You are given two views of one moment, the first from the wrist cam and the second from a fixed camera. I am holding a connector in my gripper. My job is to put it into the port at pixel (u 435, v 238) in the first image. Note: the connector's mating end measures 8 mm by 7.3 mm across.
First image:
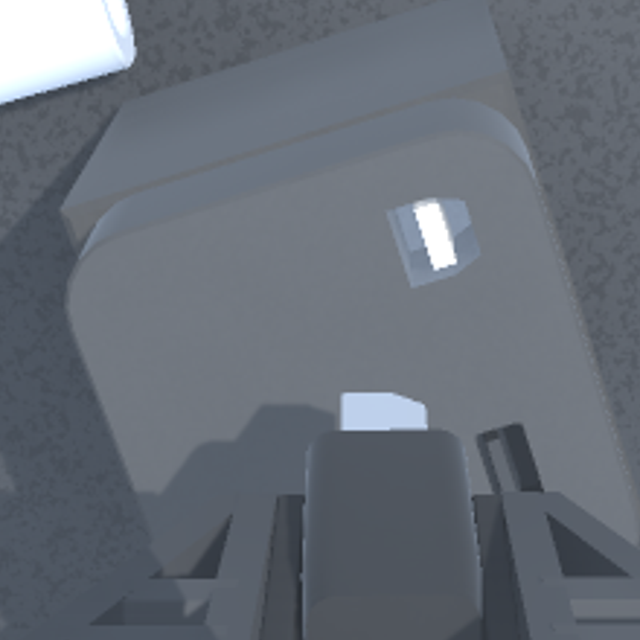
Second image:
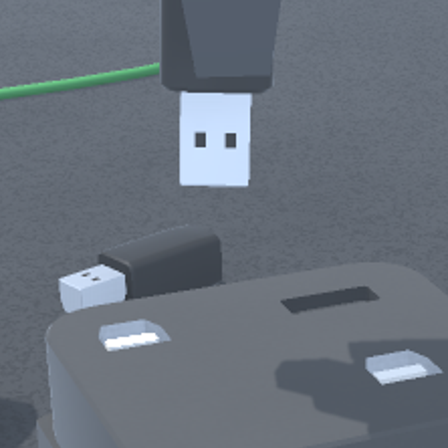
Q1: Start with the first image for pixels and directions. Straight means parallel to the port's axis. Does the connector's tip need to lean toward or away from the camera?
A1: It needs to lean away from the camera.
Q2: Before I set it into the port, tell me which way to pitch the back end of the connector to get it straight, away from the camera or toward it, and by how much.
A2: Toward the camera by 3°
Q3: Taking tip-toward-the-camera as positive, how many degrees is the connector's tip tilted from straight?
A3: 3 degrees
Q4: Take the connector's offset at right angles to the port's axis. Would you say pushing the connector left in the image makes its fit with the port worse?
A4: Yes
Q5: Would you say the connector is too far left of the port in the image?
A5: Yes
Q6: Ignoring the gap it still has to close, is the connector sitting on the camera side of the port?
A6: No
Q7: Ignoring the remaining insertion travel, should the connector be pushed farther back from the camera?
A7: No.
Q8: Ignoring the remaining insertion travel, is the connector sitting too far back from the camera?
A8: Yes.
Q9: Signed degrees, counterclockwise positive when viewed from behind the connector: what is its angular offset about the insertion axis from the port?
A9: -17
